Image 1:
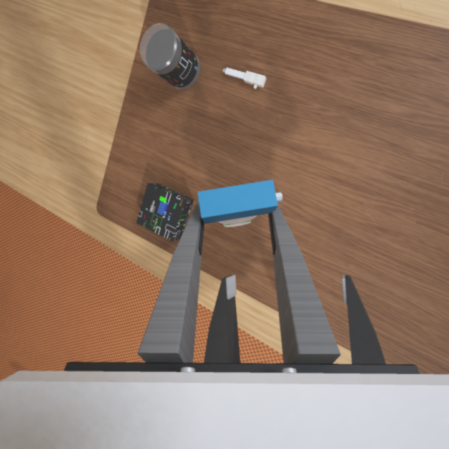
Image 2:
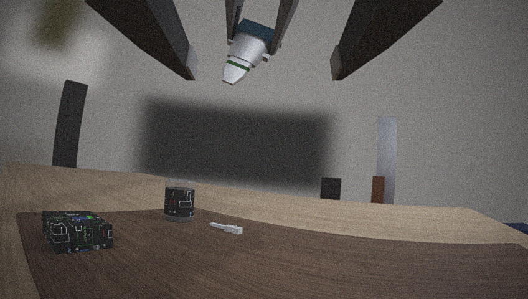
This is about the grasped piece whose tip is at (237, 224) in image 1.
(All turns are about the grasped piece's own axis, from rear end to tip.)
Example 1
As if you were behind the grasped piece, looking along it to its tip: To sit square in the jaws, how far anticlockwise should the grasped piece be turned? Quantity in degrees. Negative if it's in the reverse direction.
-8.8
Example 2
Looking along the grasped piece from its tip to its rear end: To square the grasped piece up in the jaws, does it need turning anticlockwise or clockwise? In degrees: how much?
8.8° anticlockwise
